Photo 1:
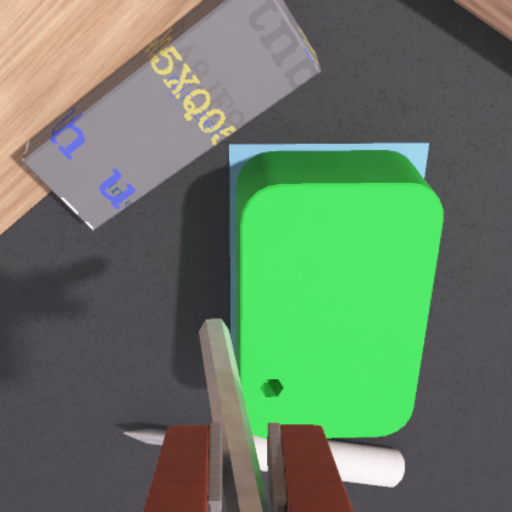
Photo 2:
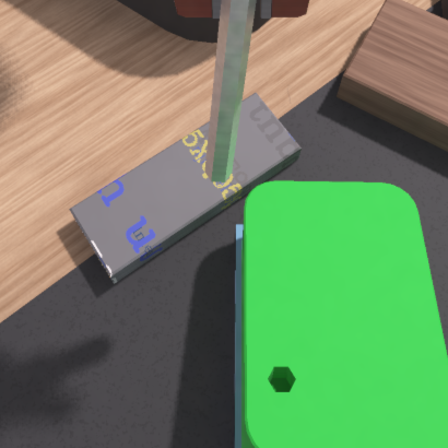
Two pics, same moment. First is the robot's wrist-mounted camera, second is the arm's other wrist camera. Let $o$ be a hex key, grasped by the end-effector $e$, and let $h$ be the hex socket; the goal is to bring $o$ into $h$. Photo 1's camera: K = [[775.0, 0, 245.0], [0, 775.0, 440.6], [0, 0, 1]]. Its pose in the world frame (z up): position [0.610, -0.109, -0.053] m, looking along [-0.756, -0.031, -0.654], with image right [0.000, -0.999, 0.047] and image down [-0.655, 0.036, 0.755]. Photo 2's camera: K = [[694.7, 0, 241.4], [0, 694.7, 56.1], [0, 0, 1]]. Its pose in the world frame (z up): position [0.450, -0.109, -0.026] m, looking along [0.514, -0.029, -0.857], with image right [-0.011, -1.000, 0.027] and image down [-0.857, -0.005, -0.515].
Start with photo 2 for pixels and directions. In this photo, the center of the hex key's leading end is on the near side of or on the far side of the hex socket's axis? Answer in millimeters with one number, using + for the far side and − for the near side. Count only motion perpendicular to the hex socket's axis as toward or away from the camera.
+32
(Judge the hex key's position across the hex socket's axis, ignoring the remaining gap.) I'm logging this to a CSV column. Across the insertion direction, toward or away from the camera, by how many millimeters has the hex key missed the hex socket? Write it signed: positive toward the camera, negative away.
-32
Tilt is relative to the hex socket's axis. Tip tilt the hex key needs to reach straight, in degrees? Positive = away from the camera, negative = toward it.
+2.3°
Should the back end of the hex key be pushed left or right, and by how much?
Left, 3.7°
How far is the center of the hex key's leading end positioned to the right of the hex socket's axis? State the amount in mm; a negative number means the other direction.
-18
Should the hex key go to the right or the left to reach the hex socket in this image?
The right
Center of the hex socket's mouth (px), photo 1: [271, 388]
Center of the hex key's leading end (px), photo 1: [213, 330]
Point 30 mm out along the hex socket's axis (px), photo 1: [282, 458]
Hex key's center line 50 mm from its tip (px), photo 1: [241, 477]
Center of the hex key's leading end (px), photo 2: [218, 173]
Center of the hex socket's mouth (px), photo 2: [281, 379]
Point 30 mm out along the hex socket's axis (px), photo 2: [292, 321]
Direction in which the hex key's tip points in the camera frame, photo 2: [-0.10, 0.72, 0.69]
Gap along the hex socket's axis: 31 mm
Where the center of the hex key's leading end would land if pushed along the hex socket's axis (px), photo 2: [217, 242]
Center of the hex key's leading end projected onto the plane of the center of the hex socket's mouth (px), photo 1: [211, 268]
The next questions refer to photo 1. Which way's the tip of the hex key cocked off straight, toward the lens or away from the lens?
Away
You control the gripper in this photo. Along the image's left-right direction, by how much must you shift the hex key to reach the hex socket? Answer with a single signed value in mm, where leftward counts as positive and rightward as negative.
-12 mm
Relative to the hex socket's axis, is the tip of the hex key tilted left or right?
Left
